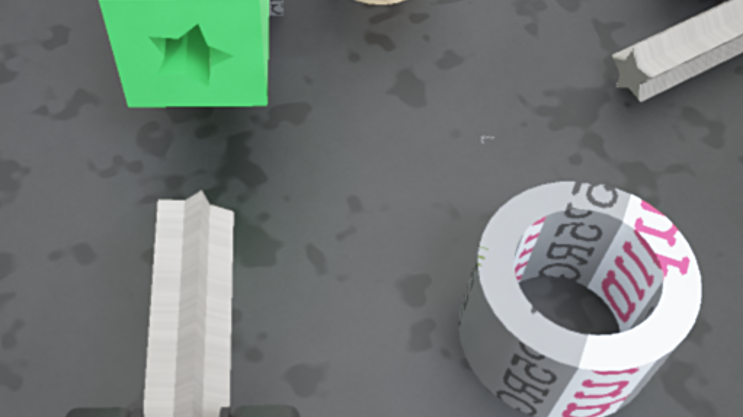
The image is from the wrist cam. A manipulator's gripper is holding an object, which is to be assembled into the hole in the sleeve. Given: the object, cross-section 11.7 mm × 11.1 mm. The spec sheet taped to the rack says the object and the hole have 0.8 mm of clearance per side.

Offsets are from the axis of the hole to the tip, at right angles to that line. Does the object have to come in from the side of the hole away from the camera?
Yes

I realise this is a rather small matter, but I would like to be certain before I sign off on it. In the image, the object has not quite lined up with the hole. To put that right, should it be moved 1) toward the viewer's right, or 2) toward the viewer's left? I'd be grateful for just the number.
2

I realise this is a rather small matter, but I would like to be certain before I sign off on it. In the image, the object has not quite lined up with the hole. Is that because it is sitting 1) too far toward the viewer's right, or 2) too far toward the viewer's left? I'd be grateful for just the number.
1

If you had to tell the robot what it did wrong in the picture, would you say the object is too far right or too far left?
I'd say it's too far right.
